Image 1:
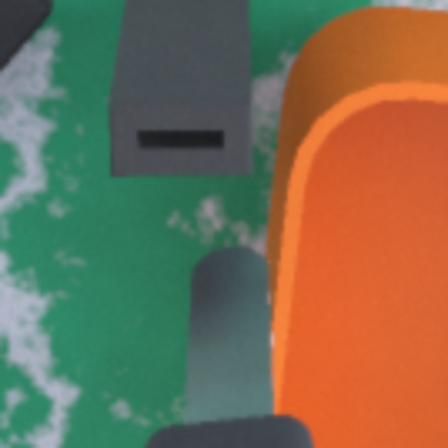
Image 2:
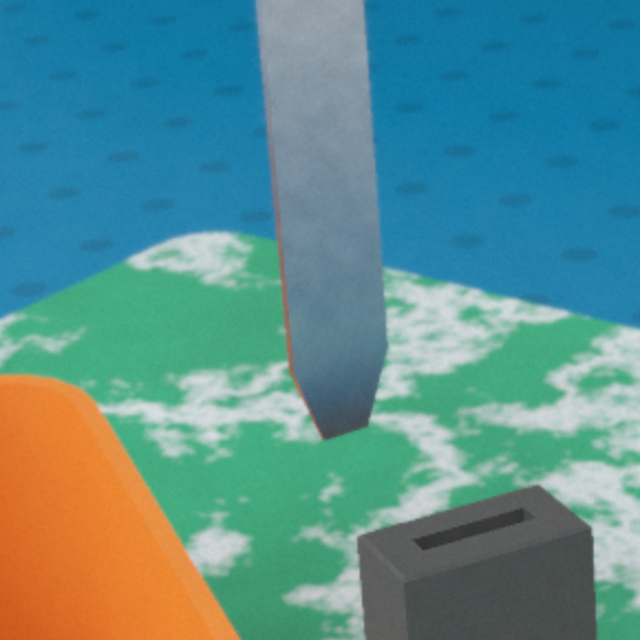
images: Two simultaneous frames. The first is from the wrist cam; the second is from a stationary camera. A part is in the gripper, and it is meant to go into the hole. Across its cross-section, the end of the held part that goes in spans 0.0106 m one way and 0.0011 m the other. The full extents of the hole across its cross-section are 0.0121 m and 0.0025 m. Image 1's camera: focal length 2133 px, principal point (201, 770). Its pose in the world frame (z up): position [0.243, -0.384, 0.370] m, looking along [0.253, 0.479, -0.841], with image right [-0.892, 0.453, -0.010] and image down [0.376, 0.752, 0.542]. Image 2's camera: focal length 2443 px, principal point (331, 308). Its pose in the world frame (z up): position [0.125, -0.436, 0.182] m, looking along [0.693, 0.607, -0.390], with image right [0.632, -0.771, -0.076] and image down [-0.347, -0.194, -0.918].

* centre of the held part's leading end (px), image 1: (230, 248)
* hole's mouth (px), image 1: (180, 140)
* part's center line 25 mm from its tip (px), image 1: (230, 313)
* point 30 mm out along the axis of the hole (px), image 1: (176, 208)
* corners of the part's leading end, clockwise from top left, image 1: (212, 249), (248, 245), (248, 248), (212, 252)
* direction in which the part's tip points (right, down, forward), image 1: [0.01, -0.54, 0.84]
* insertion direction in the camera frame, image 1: [0.01, -0.54, 0.84]
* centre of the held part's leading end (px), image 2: (344, 432)
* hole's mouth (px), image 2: (474, 528)
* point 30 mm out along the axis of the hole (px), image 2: (456, 237)
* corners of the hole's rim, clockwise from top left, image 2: (411, 539), (523, 507), (535, 518), (423, 550)
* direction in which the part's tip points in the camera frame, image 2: [0.07, 0.92, 0.39]
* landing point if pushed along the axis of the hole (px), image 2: (349, 491)
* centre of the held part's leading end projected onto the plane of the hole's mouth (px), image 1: (230, 233)
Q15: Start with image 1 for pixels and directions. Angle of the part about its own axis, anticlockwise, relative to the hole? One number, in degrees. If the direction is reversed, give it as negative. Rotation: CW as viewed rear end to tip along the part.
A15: 6
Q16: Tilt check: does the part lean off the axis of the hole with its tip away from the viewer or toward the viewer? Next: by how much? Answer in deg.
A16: 0 degrees
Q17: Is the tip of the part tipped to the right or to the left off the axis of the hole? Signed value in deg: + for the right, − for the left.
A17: 0
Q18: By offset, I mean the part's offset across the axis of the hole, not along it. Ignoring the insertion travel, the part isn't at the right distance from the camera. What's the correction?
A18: Bring it closer to the camera.
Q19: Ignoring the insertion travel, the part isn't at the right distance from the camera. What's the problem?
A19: It's too far from the camera.
